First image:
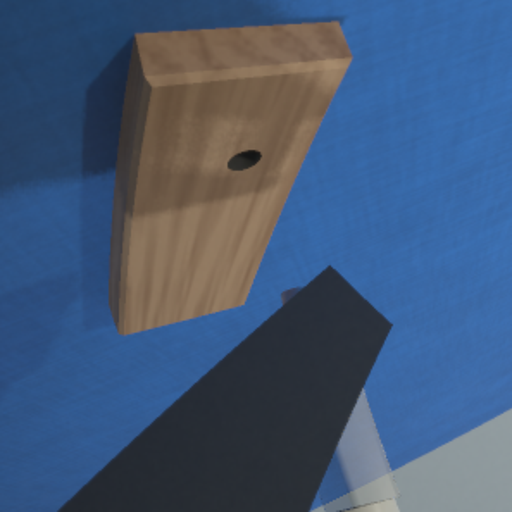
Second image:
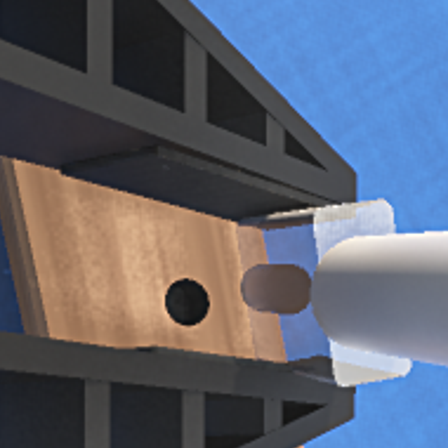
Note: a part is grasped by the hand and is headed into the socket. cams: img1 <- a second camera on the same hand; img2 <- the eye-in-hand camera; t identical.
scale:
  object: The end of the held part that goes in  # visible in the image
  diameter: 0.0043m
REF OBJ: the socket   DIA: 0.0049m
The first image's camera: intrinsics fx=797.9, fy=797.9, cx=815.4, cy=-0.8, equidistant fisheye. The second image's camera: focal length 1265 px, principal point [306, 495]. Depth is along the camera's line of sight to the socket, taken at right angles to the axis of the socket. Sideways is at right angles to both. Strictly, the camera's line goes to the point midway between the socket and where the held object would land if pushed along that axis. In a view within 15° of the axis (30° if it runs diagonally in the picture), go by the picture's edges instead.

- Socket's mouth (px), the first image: [244, 160]
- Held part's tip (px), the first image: [296, 291]
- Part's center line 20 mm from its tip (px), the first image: [344, 456]
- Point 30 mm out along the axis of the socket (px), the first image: [340, 383]
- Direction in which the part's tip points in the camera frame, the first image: [-0.41, -0.83, 0.37]
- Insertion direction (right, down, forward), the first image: [-0.58, -0.76, 0.29]
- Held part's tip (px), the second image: [262, 287]
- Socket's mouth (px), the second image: [187, 302]
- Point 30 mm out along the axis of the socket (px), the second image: [316, 255]
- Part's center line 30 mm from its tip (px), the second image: [384, 295]
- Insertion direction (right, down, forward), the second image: [-0.43, -0.01, 0.90]
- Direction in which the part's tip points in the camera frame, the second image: [-0.31, -0.17, 0.94]
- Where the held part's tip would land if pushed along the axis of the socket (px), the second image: [192, 311]
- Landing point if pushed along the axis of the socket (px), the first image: [245, 164]
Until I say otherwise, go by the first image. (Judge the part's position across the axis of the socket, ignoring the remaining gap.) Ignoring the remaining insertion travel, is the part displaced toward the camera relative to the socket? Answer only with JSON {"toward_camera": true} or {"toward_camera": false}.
{"toward_camera": false}
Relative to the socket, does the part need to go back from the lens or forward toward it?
Forward toward the lens, 1.1 mm.
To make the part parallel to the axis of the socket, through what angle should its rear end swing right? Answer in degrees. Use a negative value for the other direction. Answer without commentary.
11
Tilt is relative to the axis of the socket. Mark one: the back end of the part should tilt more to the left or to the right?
right
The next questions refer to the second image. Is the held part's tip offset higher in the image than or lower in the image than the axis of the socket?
Lower
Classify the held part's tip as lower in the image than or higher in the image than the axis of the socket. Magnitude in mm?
Lower, 1.1 mm
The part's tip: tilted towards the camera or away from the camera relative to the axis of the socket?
Away
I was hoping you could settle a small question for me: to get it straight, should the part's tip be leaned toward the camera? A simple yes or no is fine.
Yes
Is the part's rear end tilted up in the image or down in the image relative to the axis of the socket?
Down
